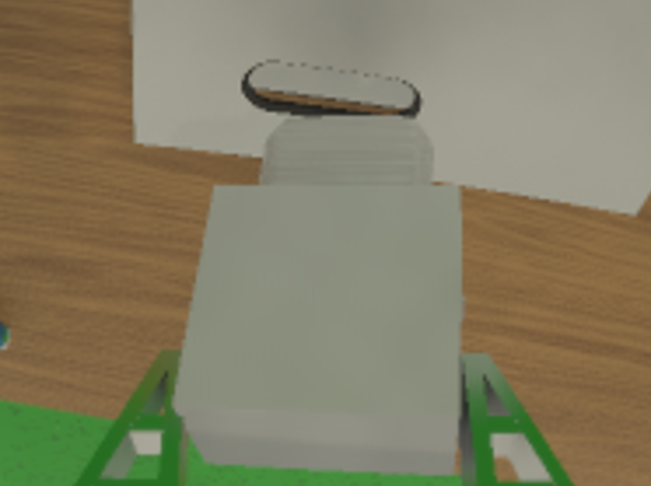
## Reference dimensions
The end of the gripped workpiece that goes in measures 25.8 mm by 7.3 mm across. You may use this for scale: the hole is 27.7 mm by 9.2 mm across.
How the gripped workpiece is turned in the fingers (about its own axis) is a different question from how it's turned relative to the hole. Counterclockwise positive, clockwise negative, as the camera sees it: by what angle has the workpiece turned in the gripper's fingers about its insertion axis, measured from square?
8°

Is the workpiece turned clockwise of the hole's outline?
No.

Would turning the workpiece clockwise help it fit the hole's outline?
Yes.

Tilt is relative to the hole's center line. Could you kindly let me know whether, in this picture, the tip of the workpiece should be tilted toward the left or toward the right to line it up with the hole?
The tip should be tilted toward the left.

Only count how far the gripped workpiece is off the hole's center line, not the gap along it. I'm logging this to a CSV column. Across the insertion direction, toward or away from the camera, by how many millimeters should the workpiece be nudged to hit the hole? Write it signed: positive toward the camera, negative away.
-1.6

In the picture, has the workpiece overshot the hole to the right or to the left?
It has overshot to the right.

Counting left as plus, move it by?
3.0 mm

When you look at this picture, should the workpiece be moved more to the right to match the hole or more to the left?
left

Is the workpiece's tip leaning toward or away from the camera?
It's leaning toward the camera.

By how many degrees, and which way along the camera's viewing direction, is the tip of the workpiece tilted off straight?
3° toward the camera

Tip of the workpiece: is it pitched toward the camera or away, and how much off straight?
Toward, 3°
